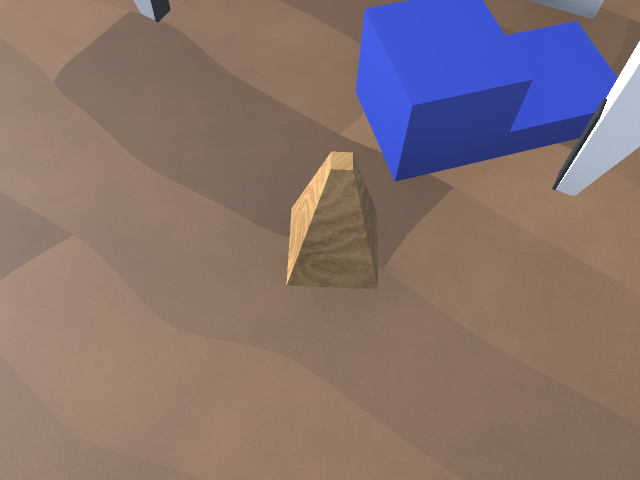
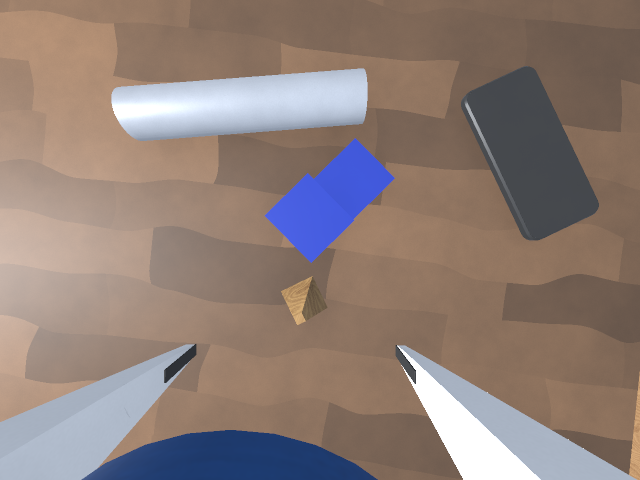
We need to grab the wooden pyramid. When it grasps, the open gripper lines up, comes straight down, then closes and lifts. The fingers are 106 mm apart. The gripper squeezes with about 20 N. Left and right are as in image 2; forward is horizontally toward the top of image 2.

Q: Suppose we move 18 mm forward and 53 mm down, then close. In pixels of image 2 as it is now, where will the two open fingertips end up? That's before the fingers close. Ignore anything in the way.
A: (234, 292) and (371, 293)

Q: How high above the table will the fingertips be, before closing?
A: 32 mm

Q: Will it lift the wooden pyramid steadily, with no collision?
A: No.

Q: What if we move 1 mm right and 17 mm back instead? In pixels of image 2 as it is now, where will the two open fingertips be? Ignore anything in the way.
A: (197, 381) and (396, 382)

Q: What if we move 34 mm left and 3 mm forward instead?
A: (133, 343) and (332, 344)

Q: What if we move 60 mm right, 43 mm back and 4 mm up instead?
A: (308, 437) and (514, 437)
